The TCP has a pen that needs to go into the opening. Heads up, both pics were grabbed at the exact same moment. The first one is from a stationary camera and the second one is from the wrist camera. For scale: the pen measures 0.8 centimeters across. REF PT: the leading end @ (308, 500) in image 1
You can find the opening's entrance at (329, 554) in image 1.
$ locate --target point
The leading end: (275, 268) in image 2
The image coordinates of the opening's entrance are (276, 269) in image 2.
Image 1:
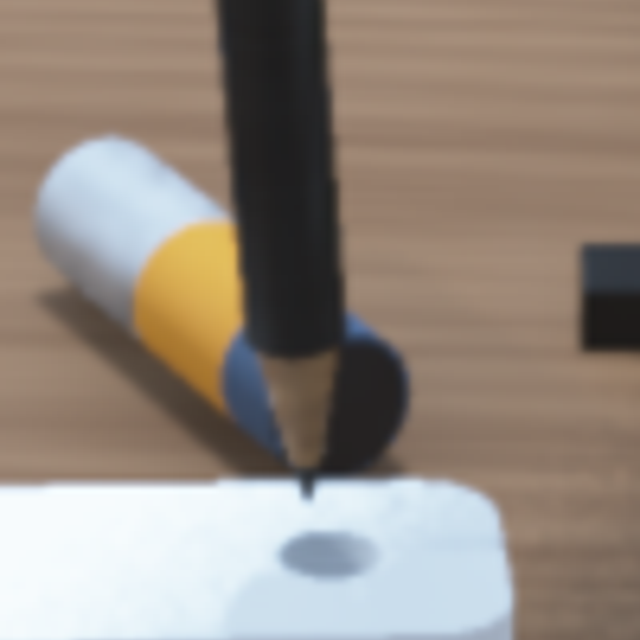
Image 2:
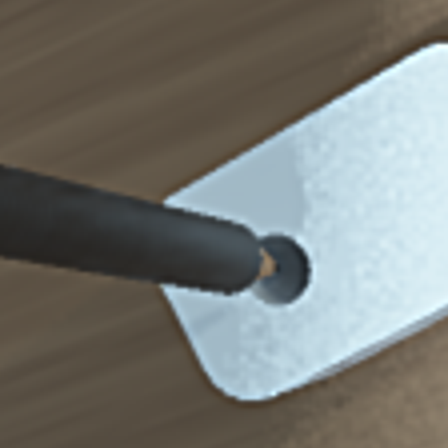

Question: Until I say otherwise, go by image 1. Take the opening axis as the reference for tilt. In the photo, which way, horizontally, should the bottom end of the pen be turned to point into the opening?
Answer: Left

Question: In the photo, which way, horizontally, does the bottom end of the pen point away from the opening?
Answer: Right

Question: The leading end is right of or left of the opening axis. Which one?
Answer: Left

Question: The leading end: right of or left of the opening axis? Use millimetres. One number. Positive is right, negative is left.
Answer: -1.7

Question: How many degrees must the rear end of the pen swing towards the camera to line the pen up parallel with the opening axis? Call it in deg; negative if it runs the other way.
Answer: -7

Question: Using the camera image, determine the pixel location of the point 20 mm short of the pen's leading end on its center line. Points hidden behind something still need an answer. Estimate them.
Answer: (291, 277)

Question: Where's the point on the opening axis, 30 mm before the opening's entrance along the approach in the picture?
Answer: (332, 194)

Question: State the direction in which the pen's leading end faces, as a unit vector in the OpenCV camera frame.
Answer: [0.06, 0.73, 0.69]

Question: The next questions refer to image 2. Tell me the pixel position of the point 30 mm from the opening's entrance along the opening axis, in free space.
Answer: (176, 291)

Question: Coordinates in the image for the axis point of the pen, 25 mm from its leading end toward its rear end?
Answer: (194, 251)

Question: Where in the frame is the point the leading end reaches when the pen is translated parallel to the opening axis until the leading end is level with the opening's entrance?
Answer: (289, 265)

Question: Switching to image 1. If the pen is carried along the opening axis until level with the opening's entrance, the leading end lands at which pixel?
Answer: (308, 553)

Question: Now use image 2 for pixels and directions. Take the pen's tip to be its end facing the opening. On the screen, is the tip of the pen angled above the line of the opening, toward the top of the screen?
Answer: No

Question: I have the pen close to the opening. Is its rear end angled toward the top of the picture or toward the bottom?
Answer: Top
